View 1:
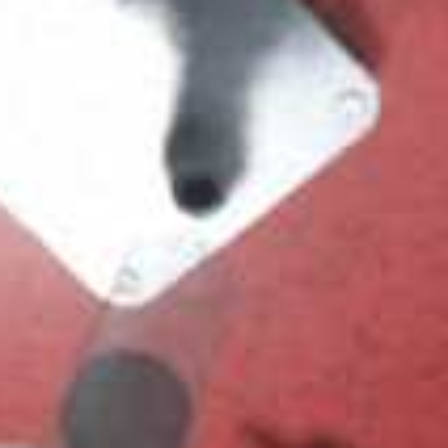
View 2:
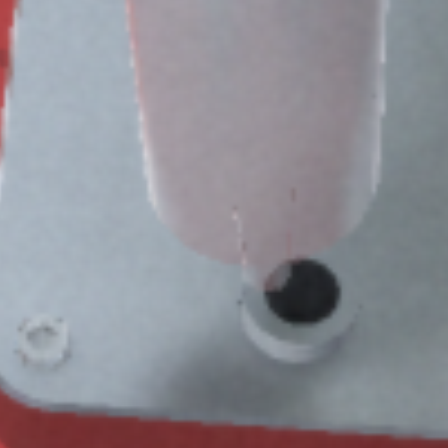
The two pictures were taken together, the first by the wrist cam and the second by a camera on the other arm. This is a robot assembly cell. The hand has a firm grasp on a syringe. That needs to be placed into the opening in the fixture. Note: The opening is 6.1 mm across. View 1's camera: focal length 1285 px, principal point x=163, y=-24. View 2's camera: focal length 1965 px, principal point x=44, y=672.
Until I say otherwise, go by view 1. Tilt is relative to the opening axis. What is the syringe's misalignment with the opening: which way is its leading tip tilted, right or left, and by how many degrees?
Right, 8.6 degrees
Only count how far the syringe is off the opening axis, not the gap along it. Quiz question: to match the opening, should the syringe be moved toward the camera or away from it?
Toward it
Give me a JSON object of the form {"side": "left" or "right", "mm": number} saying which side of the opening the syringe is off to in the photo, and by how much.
{"side": "left", "mm": 0.8}
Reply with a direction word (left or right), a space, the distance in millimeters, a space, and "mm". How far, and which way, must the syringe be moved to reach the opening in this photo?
right 0.8 mm
